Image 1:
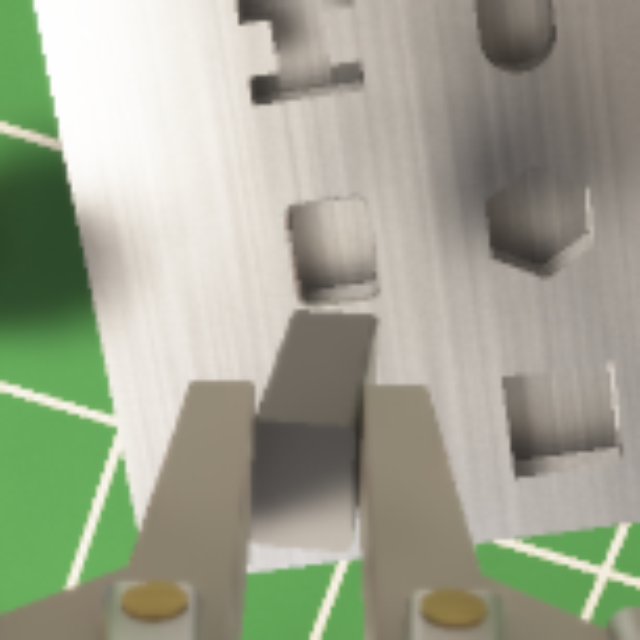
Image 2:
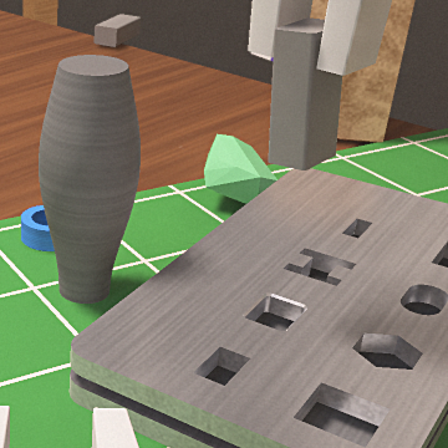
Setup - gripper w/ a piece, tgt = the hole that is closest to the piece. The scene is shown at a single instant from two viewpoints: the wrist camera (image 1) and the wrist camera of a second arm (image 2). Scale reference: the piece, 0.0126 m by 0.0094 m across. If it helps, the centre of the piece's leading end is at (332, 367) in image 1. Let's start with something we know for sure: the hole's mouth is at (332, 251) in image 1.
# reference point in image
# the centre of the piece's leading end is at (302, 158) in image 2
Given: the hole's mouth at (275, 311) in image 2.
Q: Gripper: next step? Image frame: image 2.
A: Swing the piece's tail end 6° to the right and 2° toward the viewer, pivoting on its leading end. Twist it 10° anticlockwise, as seen from its tail end. Then guide it straight in.
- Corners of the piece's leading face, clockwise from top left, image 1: (290, 309), (378, 314), (375, 424), (288, 419)
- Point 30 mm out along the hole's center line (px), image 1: (333, 337)
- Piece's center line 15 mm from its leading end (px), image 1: (317, 427)
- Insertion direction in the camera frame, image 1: [0.01, -0.27, 0.96]
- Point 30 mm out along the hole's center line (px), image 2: (296, 195)
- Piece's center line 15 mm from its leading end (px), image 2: (306, 89)
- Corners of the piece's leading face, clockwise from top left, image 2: (266, 162), (299, 146), (337, 154), (305, 171)
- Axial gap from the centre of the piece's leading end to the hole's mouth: 38.7 mm
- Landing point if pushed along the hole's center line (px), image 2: (275, 311)
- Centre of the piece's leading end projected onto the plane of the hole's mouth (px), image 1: (331, 252)
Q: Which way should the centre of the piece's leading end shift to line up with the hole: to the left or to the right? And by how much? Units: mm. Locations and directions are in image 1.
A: Right, 0.1 mm
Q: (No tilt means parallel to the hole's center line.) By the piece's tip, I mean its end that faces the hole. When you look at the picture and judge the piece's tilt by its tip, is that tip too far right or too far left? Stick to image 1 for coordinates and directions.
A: The tip is too far right.
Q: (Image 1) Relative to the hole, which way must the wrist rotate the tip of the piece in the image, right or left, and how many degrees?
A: Left, 6 degrees
